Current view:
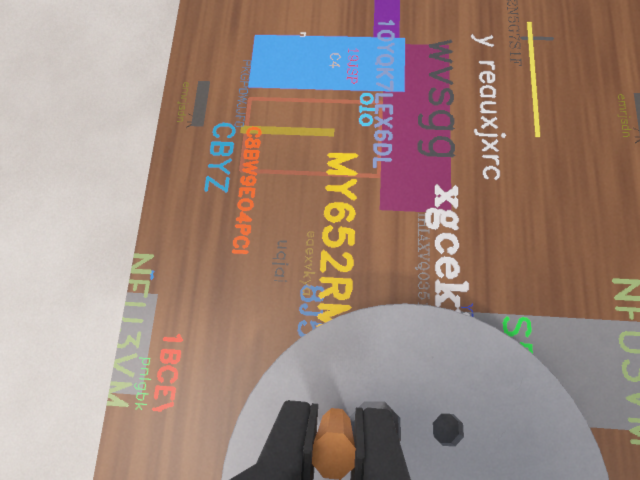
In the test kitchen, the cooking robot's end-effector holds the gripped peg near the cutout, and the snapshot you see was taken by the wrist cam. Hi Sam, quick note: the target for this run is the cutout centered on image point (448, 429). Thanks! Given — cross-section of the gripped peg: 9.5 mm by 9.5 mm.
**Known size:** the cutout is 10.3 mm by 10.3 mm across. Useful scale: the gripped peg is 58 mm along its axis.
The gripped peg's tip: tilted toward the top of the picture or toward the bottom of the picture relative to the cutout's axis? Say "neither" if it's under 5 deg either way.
neither
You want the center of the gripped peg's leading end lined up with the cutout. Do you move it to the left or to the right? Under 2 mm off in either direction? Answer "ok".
Right
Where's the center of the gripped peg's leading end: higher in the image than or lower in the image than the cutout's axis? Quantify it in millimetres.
Higher, 2 mm
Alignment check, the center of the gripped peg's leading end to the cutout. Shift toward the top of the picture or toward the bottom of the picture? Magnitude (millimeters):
Down, 2 mm
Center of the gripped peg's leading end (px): (335, 423)
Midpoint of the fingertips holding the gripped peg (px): (334, 442)
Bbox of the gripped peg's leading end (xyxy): [321, 408, 349, 438]
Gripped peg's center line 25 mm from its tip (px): (335, 433)
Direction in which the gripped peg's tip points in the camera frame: [0.04, 0.26, 0.96]
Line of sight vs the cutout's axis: 14 deg
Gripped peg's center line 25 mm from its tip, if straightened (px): (334, 432)
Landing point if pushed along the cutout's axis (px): (335, 422)
